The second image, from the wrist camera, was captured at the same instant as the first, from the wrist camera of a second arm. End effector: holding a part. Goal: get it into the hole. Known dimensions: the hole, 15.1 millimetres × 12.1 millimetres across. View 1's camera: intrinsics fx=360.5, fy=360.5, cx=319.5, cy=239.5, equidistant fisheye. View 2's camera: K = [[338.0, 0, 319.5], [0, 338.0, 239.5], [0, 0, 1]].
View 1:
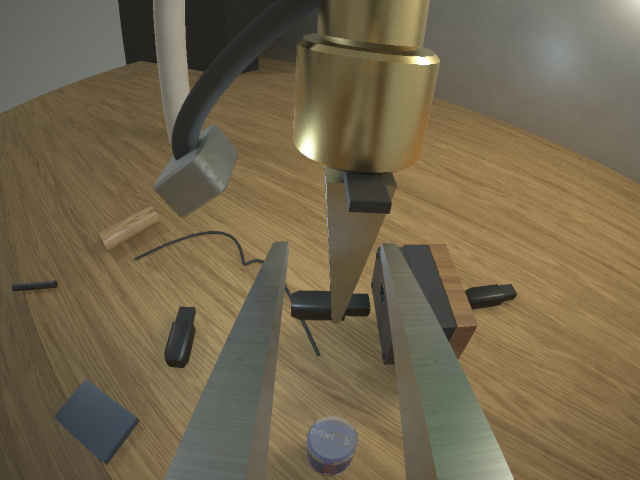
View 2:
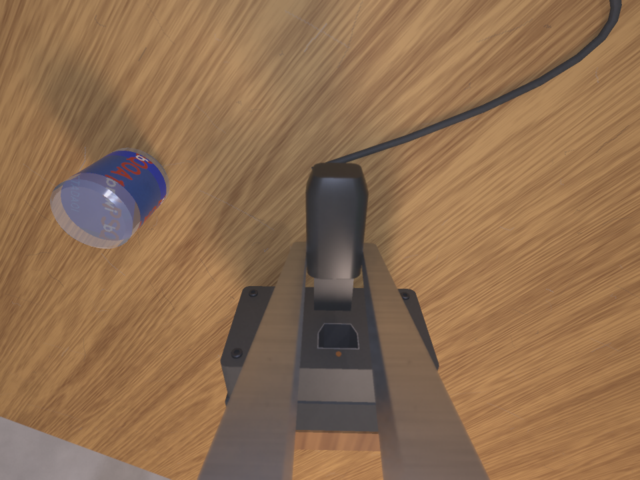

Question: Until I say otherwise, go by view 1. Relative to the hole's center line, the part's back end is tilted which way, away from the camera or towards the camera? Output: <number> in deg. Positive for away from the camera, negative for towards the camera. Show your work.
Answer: If it were straight, the part would be seen about 80° from end-on
It's seen about 79° from end-on
Its back end leans 80 - 79 = 1° towards the camera, so its tip points away from the camera
Answer: -1
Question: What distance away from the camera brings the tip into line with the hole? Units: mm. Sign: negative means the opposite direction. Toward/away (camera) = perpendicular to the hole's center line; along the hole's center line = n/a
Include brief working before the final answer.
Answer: View 1: tip at (368, 306), hole at (382, 294)
View 2: tip at (332, 300), hole at (337, 335)
Let g be the gap along the axis, d the offset away from view 1's camera, and s the offset downward in view 1
s ≈ 8.4 mm
In view 1 it looks 10.0 mm out along the axis: 0.98 g + 0.21 d = 10.0
In view 2 it looks -3.0 mm across the axis (right is positive): 0.6 d - 0.8 s = -3.0
Solving: g = 8.9 mm, d = 6.2 mm
Answer: -6.2
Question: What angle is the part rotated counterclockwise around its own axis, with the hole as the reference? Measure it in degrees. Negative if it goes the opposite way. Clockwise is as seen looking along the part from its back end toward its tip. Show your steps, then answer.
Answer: Across its tip, its midline runs from (367, 298) to (369, 313)
Matched to the hole, that would run from (367, 298) to (369, 313)
So it's rolled about 0°
Answer: 0
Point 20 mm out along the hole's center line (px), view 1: (354, 294)
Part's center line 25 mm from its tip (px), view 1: (334, 305)
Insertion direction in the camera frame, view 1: [1.00, 0.00, 0.04]
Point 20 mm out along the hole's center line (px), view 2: (339, 297)
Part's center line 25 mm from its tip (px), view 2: (334, 250)
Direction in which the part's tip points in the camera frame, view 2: [-0.01, 0.82, 0.57]
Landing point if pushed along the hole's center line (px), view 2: (331, 316)
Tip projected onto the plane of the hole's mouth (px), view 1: (380, 305)
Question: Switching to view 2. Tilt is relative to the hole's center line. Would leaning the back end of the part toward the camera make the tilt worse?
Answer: Yes
